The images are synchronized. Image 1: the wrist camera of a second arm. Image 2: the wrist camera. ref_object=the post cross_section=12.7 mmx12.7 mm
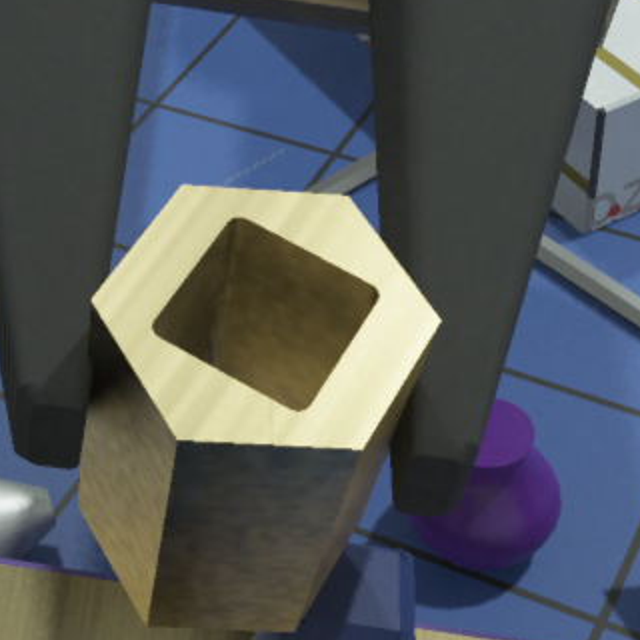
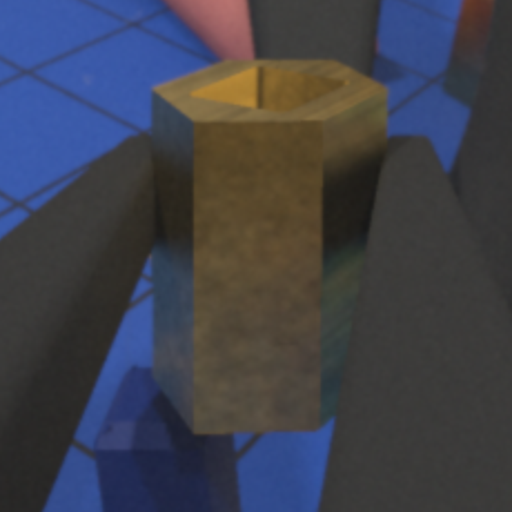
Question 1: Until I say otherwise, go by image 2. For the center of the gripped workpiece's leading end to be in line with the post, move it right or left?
left
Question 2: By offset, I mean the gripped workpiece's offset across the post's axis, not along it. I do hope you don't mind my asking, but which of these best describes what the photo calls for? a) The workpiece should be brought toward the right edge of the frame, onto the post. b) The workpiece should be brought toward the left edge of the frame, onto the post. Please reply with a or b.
b
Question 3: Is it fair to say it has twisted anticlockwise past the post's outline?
No
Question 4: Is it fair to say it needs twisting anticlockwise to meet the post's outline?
Yes
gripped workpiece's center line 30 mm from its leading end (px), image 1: (261, 336)
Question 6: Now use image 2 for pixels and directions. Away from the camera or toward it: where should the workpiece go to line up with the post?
Away from it
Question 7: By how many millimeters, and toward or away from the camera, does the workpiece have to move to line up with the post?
6 mm away from the camera.
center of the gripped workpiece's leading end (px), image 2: (268, 376)
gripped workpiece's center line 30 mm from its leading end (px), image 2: (270, 119)
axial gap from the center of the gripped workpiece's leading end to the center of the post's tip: 4 mm
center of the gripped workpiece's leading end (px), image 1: (220, 514)
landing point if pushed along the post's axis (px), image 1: (213, 543)
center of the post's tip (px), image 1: (353, 584)
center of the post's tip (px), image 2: (161, 394)
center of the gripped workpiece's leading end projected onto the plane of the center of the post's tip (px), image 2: (271, 408)
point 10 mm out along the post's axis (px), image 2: (153, 322)
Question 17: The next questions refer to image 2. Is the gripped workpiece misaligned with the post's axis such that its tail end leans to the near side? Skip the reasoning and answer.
no
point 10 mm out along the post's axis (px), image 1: (377, 518)
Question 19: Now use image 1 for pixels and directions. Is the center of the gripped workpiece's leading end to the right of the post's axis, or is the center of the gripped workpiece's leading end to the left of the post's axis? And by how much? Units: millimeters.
left, 14 mm
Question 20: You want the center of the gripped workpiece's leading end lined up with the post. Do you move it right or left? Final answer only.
right
